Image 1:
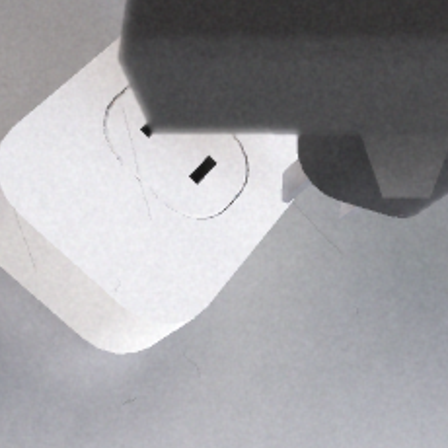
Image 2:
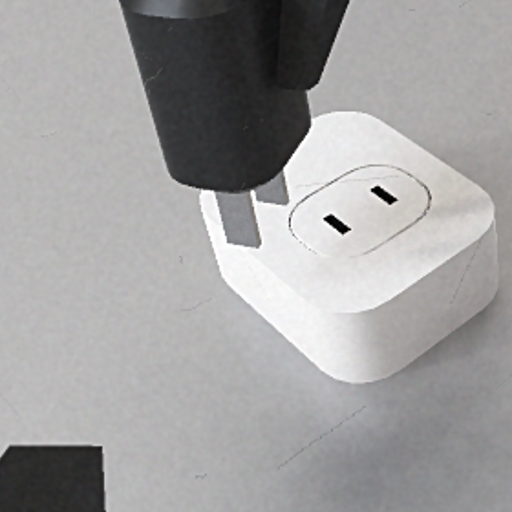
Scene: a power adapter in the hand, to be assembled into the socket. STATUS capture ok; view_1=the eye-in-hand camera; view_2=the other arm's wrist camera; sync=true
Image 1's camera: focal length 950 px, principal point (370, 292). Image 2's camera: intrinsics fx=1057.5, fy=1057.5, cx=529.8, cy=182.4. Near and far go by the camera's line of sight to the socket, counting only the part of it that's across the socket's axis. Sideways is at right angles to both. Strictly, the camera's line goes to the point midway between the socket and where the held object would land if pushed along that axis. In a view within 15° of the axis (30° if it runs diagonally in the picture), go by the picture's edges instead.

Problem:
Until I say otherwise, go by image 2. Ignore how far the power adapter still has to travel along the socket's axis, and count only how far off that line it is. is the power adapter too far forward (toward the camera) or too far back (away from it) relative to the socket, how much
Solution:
too far forward, 14.3 mm
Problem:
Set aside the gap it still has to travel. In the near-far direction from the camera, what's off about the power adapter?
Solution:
It's too near the camera.
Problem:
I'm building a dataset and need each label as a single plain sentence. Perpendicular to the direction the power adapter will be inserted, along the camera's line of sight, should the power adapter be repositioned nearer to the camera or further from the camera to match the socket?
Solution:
It should be repositioned further from the camera.
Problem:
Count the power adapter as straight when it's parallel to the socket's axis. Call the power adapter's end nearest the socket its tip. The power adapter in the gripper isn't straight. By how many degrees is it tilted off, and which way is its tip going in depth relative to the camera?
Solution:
2°, tip toward the camera
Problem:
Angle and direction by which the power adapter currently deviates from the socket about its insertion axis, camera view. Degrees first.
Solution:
31° counterclockwise
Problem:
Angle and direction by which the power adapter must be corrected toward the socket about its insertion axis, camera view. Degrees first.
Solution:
31° clockwise
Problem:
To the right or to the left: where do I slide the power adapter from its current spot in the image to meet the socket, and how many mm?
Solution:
To the right, 20.1 mm
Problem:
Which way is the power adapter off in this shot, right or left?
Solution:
It's off to the left.
